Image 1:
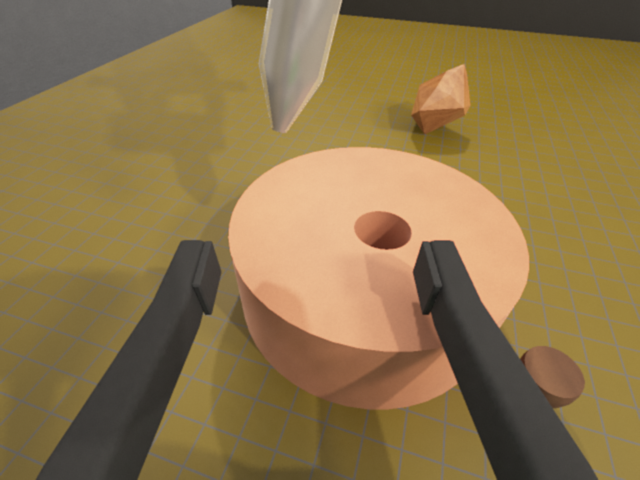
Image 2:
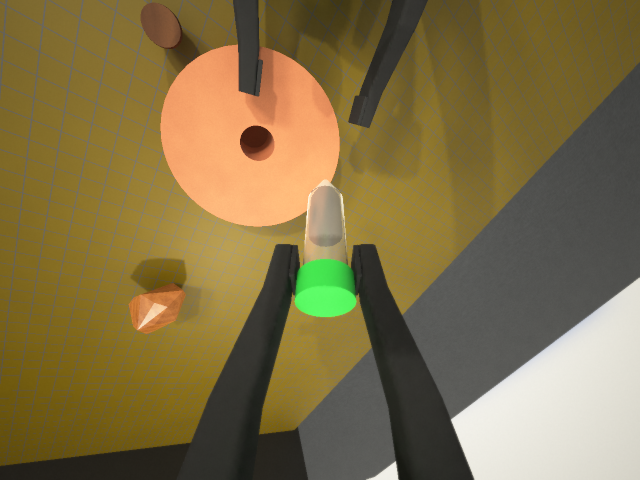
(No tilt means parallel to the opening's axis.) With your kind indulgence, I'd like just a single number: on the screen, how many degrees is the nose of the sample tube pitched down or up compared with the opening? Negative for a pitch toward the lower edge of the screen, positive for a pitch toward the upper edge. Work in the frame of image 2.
+11°

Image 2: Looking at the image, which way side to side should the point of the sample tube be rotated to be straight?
Left

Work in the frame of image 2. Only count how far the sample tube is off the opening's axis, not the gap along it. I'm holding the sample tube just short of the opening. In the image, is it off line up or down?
down

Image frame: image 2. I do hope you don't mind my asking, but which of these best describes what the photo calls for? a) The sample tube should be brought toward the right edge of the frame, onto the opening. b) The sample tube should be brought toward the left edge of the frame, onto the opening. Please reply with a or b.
b
